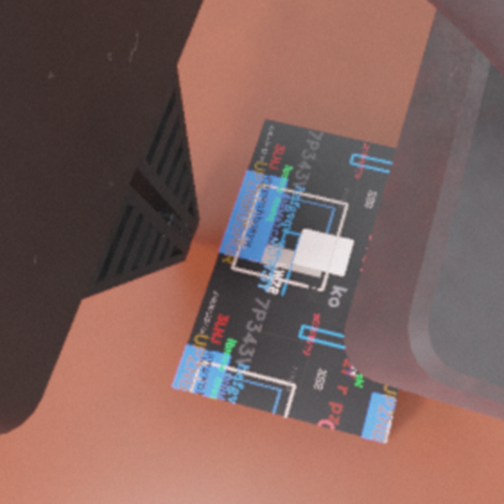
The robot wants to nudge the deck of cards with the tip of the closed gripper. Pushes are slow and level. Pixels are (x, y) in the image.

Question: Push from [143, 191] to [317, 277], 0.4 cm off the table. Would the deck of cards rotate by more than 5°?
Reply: No.

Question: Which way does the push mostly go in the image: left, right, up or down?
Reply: right
